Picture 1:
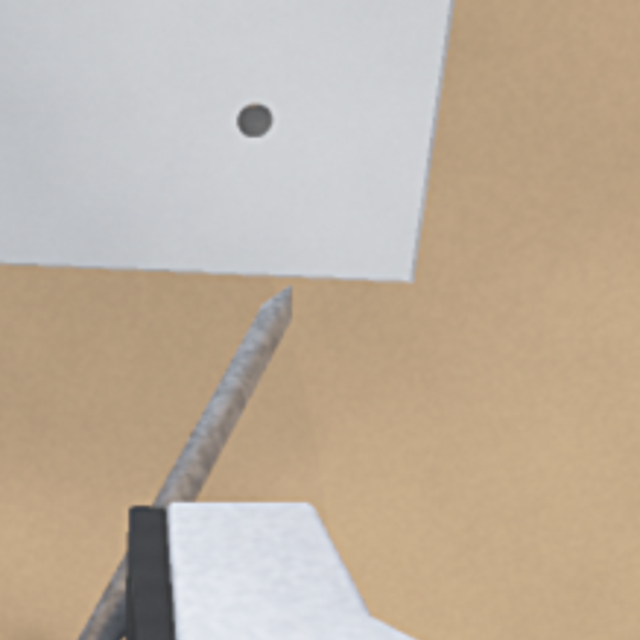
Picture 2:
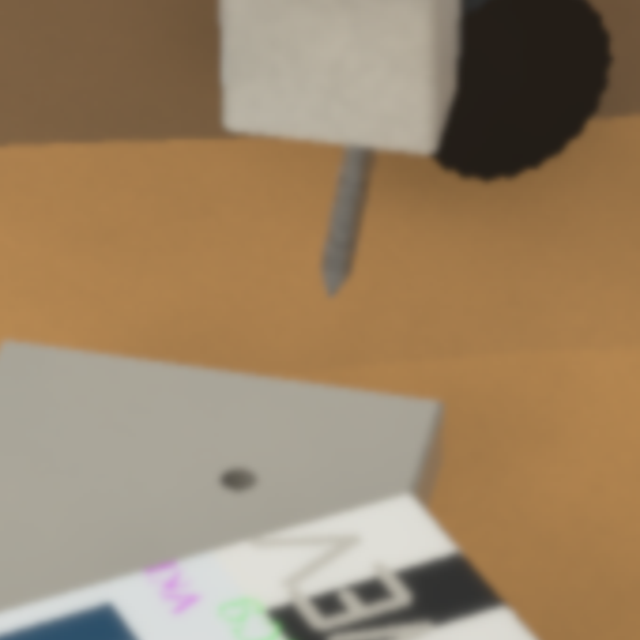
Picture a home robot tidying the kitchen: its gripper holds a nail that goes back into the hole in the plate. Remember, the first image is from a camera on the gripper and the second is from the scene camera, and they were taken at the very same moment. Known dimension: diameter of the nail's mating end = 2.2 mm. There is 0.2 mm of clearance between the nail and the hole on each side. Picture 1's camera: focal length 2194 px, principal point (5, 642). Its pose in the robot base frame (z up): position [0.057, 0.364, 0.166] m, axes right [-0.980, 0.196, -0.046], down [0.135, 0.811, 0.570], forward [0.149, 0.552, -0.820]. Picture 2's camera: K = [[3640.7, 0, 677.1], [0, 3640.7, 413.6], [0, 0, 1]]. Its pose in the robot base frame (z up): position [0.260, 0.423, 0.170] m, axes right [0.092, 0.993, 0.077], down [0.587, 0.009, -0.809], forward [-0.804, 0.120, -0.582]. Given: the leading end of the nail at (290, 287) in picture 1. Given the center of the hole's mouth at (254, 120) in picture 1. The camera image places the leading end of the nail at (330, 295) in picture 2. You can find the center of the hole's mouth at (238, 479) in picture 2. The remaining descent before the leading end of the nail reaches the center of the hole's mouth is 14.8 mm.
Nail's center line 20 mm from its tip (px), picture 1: (192, 467)
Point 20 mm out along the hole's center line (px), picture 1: (269, 239)
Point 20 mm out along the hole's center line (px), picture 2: (240, 236)
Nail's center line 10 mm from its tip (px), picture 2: (348, 208)
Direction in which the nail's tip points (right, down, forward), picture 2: [-0.19, 0.54, 0.82]
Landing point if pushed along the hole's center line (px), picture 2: (325, 472)
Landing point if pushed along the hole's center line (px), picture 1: (277, 197)
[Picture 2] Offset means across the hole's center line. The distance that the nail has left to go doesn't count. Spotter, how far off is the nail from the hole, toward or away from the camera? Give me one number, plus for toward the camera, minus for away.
-0.9 mm
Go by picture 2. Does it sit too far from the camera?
Yes.
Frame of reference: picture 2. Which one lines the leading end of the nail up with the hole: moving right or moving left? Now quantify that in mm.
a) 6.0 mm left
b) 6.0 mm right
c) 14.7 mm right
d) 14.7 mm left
a
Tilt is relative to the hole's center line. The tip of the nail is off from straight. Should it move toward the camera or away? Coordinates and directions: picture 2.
toward
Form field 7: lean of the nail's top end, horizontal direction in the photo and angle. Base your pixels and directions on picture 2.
Right, 5°
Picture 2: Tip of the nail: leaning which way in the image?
Left
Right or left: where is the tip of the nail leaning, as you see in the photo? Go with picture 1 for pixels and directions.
right
